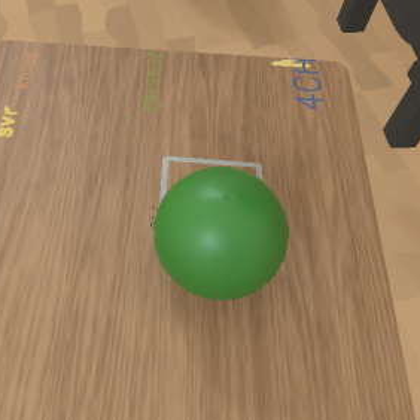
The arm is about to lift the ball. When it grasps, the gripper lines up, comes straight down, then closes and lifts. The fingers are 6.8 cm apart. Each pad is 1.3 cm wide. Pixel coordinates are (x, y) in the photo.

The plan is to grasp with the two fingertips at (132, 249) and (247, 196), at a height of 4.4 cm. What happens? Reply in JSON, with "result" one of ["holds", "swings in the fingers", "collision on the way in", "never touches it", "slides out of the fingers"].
{"result": "collision on the way in"}
